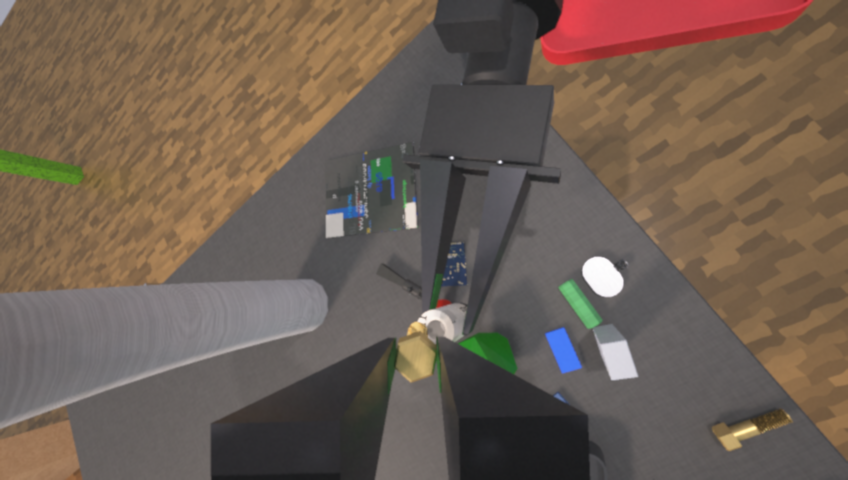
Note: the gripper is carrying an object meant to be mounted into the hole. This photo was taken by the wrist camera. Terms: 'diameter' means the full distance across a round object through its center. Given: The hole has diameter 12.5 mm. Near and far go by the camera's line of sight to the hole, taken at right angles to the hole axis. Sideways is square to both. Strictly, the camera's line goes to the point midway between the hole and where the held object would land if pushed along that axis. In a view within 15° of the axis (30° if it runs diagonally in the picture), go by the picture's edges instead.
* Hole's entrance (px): (434, 330)
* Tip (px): (417, 331)
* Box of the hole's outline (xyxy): [425, 320, 444, 340]
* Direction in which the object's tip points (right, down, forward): [0.00, 0.02, 1.00]
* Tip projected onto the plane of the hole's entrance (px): (423, 328)
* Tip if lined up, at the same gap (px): (429, 332)

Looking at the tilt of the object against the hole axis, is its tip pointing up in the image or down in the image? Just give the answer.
Up

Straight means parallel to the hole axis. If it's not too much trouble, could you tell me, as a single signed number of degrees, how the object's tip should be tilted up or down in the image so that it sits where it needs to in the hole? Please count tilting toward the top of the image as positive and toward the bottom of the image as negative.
-12.4°

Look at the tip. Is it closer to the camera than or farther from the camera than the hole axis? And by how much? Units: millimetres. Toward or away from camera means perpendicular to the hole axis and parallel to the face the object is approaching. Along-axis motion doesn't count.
6.5 mm farther

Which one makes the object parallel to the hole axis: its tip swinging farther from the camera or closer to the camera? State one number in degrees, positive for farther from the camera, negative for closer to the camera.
-17.3
